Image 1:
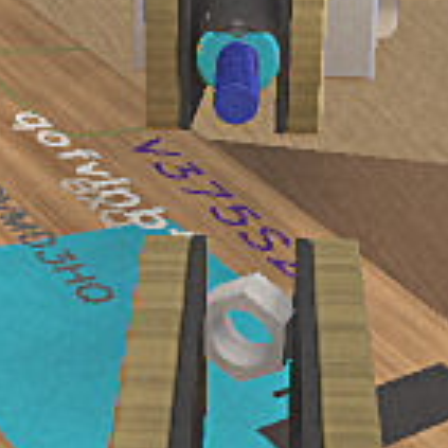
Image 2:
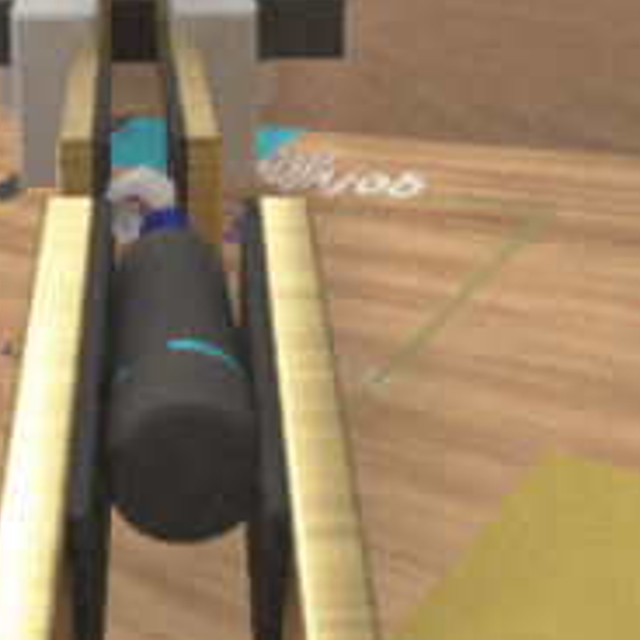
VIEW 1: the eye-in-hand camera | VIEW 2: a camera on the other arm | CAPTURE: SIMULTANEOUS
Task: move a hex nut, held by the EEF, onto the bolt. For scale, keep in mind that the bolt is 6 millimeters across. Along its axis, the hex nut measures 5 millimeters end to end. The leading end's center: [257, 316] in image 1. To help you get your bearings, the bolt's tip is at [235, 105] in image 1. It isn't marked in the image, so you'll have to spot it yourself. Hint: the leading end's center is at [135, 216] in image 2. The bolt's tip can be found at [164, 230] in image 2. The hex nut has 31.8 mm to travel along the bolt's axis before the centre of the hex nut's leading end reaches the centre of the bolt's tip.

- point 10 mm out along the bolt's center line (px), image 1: [233, 142]
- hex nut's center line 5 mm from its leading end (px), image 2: [146, 200]
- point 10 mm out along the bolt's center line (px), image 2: [162, 200]
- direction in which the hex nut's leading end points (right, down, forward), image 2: [-0.29, 0.38, -0.88]
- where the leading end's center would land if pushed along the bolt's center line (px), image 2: [137, 312]
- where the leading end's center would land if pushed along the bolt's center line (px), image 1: [259, 173]
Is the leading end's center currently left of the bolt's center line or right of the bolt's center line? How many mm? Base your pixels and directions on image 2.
4 mm left
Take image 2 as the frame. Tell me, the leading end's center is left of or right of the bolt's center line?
left
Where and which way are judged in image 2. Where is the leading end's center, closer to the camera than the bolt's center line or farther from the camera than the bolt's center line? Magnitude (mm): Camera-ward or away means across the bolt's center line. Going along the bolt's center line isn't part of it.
10 mm farther
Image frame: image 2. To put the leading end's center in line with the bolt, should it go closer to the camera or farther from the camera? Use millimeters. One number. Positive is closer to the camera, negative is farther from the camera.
10
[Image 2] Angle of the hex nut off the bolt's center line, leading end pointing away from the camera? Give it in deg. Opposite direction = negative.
6
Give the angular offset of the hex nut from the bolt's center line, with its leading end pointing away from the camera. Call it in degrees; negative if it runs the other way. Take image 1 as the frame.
7
